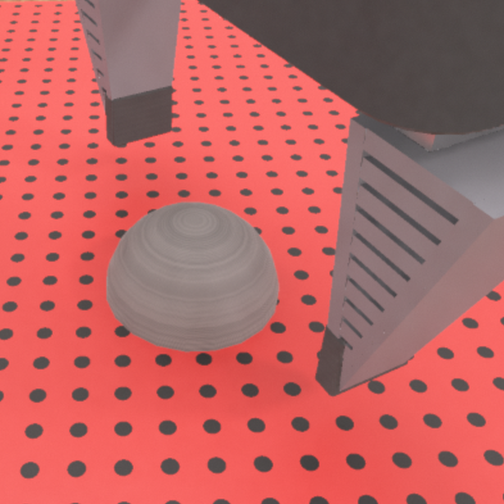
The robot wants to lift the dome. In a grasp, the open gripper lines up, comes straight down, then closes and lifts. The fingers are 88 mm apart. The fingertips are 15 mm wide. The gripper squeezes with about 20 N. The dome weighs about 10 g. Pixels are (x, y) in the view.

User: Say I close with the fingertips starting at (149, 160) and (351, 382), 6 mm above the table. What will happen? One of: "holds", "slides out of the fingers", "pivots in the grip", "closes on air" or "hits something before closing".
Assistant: holds
